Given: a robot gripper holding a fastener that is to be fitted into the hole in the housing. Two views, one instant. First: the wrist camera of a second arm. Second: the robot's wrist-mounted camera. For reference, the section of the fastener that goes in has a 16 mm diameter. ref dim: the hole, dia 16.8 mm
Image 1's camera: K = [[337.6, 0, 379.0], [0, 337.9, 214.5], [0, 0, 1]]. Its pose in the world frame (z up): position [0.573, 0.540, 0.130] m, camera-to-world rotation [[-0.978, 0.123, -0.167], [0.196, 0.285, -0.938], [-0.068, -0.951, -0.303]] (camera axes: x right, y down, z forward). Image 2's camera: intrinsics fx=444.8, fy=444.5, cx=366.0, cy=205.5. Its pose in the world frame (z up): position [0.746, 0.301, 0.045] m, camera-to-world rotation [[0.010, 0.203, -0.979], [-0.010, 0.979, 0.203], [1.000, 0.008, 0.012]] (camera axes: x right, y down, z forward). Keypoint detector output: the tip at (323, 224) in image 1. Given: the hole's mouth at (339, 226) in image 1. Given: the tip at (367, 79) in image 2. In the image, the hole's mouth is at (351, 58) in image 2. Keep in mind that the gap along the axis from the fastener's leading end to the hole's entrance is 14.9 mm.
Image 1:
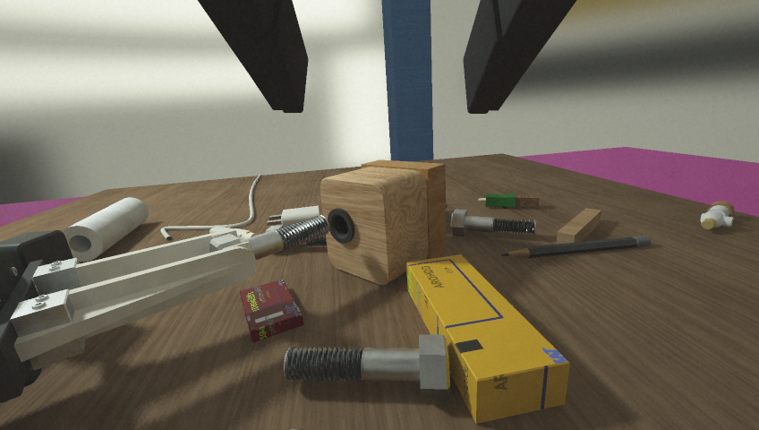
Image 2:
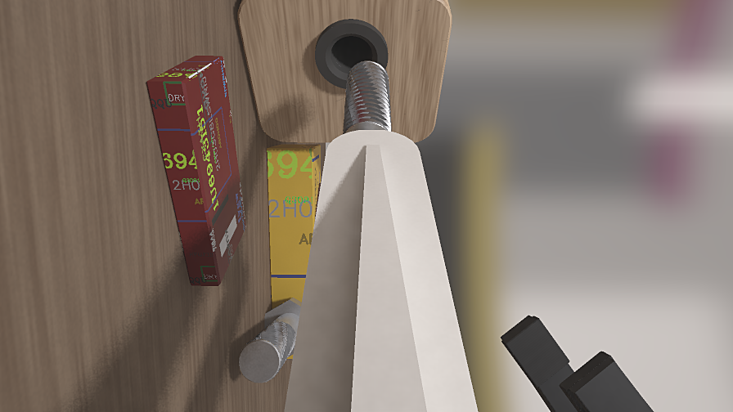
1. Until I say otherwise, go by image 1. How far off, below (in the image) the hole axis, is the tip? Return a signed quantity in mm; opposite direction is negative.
-6
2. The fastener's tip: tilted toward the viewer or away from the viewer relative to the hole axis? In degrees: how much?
Toward, 4.4°
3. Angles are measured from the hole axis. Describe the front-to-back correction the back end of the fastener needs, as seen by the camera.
Leaning toward the camera
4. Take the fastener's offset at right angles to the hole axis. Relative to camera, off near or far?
Near
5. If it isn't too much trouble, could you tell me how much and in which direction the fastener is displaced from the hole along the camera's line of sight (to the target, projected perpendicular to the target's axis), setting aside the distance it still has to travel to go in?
2 mm toward the camera
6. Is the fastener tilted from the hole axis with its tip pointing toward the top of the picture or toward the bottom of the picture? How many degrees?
Down, 1.5°
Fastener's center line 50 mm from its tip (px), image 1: (263, 245)
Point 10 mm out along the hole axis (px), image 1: (329, 230)
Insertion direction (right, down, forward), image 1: [0.66, -0.27, 0.70]
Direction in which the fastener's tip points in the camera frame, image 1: [0.72, -0.26, 0.65]
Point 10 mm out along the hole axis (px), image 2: (351, 72)
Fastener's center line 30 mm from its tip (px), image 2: (367, 125)
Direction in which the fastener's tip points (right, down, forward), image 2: [0.00, -0.70, 0.71]
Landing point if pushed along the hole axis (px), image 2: (367, 58)
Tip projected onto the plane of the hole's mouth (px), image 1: (338, 219)
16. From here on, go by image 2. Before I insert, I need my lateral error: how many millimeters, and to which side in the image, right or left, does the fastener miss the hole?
6 mm, right
